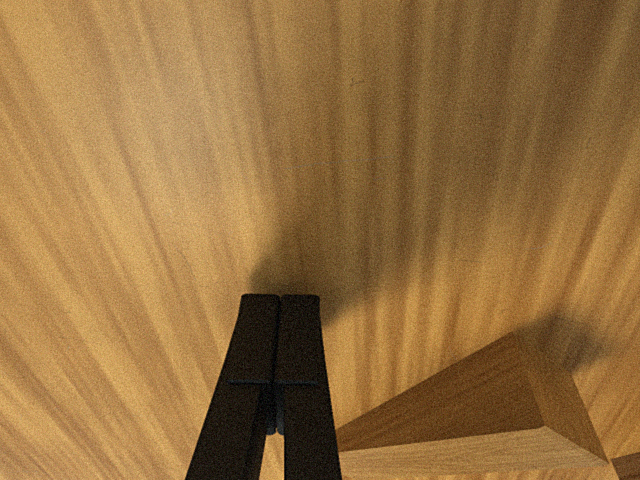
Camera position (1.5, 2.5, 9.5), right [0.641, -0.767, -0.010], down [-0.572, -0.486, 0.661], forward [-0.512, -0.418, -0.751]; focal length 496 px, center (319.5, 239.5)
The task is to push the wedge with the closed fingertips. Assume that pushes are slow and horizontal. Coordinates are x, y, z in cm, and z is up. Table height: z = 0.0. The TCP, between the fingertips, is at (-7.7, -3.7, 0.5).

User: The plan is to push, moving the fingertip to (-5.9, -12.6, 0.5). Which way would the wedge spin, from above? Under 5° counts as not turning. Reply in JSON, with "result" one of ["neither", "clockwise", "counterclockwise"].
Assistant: {"result": "clockwise"}
